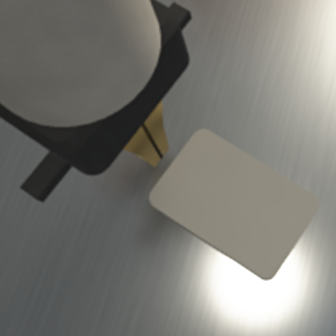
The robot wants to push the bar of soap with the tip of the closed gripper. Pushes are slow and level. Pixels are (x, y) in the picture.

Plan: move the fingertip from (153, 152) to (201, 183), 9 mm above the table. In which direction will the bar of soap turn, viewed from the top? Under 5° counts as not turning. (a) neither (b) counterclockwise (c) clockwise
a
